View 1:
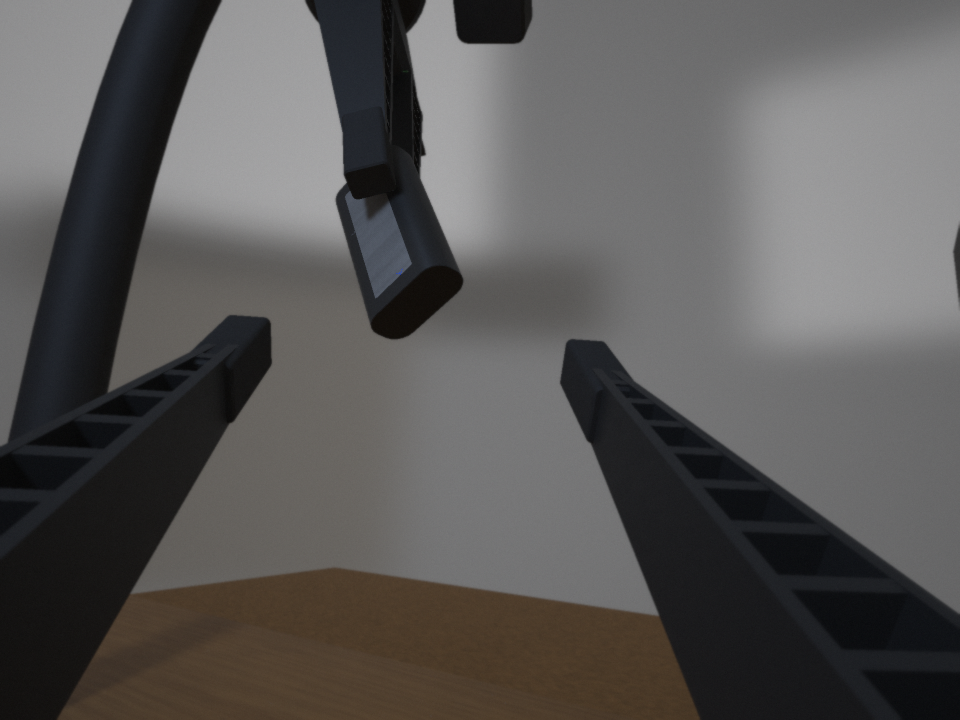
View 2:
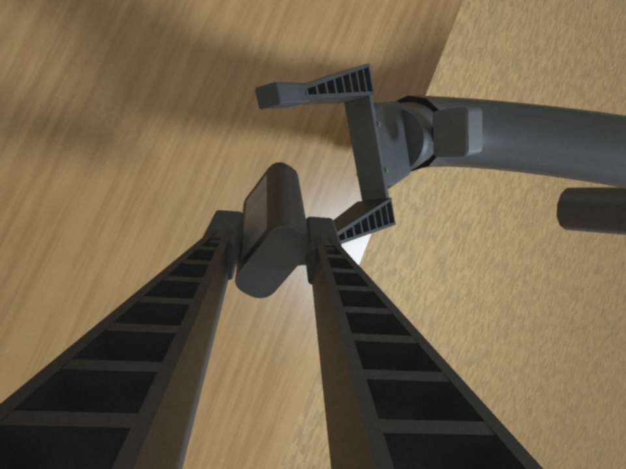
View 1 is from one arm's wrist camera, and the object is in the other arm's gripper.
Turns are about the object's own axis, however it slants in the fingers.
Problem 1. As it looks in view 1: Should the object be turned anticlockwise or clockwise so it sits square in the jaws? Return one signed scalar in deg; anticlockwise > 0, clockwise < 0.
-32
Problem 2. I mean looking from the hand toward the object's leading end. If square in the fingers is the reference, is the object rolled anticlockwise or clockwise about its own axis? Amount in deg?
32° clockwise
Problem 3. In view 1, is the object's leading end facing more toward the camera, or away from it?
toward
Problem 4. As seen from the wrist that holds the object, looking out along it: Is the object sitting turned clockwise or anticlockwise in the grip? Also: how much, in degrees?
32° clockwise
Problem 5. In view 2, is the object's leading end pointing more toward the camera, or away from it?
away
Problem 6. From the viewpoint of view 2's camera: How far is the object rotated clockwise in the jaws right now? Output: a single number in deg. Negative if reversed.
+32
